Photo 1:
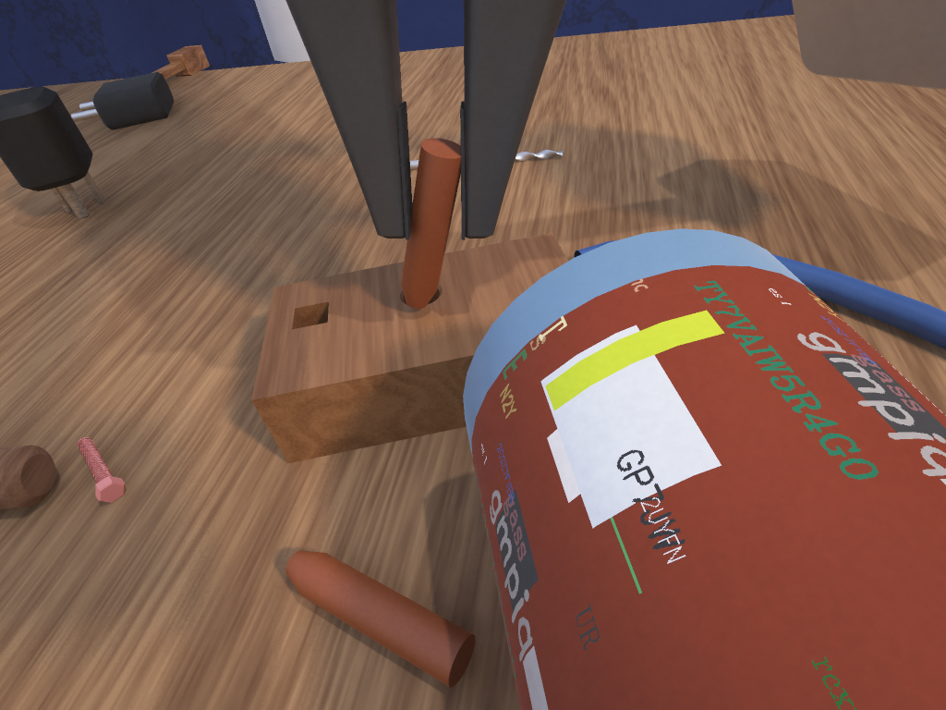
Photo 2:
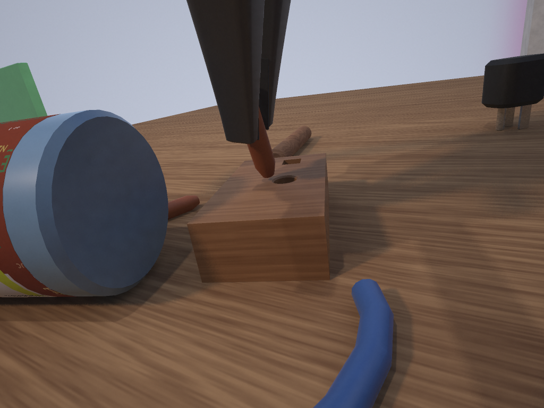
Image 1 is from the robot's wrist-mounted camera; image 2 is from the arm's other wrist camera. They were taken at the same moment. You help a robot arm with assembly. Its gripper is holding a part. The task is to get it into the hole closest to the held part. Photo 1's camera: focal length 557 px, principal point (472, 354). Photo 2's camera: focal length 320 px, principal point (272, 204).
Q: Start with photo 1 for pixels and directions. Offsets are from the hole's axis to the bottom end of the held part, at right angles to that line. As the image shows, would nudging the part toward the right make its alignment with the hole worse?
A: No
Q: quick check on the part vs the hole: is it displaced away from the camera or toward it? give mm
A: toward the camera, 5.8 mm
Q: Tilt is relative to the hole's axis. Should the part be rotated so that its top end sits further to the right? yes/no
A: no
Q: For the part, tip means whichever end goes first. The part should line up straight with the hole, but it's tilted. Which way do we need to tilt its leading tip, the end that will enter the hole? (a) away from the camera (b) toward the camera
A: b
